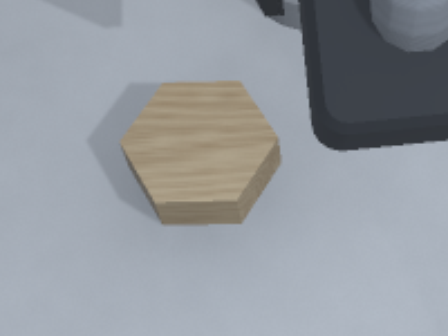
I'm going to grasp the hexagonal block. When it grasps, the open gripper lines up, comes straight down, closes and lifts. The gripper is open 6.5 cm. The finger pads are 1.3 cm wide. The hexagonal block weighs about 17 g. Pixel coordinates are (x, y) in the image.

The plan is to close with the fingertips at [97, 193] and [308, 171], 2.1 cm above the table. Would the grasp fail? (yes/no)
yes
